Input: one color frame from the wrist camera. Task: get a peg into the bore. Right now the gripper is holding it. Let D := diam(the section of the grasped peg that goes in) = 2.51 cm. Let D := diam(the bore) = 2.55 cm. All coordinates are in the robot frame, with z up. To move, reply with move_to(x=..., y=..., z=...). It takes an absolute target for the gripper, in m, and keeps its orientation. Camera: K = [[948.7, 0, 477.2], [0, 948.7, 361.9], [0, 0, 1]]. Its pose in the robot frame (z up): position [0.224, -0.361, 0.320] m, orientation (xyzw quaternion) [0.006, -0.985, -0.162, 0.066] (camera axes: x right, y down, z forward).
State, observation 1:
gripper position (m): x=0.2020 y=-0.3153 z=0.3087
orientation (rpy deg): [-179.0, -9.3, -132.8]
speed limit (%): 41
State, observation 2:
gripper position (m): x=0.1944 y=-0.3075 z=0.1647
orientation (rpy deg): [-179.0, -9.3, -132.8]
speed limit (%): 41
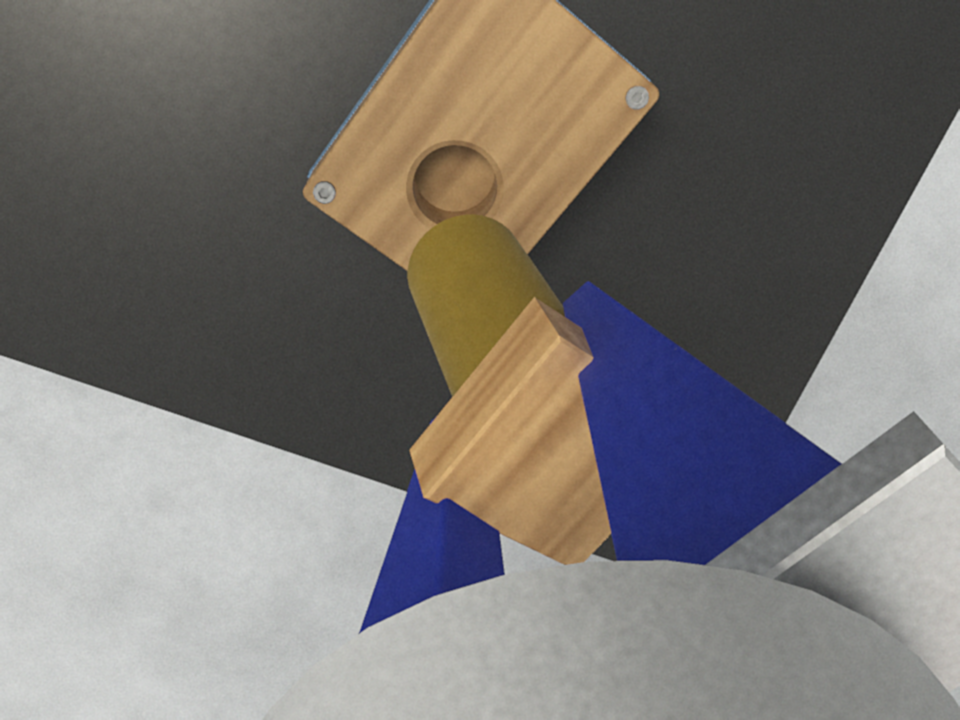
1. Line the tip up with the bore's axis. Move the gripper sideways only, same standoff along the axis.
move_to(x=0.1959, y=-0.3000, z=0.1635)

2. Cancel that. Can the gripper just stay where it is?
move_to(x=0.1944, y=-0.3075, z=0.1647)

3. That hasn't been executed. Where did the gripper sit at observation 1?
x=0.2020 y=-0.3153 z=0.3087

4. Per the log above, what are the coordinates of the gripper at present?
x=0.1944 y=-0.3075 z=0.1647
